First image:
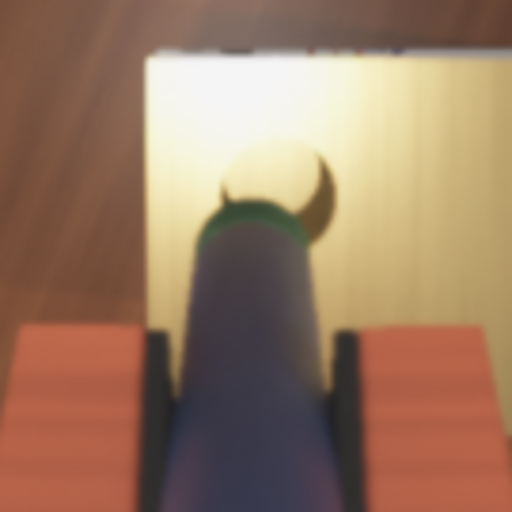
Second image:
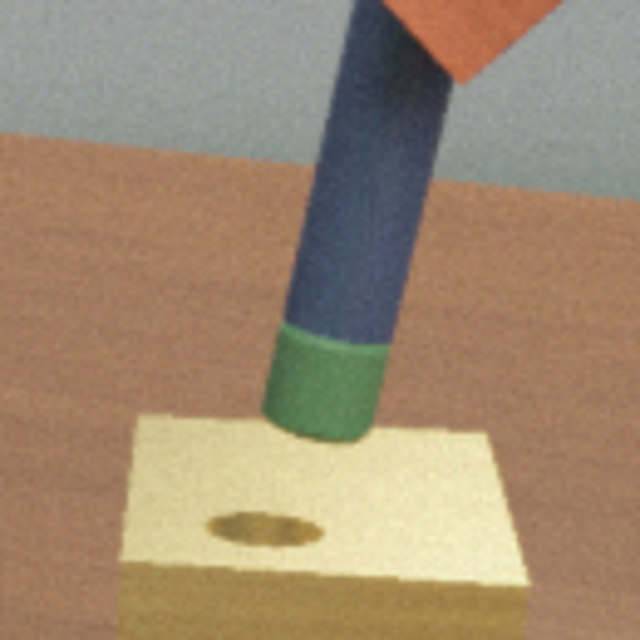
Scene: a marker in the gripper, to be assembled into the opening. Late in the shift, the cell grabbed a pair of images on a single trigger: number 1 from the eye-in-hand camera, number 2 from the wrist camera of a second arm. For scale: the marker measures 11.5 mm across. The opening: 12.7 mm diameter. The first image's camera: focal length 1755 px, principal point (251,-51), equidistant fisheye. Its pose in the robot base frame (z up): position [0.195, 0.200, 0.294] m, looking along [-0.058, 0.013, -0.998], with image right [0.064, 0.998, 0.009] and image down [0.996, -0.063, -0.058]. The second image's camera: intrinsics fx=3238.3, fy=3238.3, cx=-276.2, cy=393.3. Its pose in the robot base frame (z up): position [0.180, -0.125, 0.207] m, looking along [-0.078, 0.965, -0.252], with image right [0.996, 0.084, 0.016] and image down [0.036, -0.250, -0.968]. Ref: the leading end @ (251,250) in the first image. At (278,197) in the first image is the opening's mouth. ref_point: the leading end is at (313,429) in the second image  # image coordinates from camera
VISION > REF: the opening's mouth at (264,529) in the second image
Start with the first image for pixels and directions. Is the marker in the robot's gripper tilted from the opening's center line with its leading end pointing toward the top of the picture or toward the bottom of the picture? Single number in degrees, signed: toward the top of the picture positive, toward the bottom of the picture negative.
8.9

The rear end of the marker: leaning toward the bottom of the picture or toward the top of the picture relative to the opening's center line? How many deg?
8.9° down

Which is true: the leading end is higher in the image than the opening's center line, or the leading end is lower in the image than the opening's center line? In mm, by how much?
4.3 mm lower

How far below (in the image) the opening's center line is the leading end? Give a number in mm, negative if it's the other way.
4.3
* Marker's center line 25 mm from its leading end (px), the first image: (251,327)
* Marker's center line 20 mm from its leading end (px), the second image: (356,243)
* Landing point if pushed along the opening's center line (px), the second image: (306,540)
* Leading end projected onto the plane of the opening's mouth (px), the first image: (250,237)
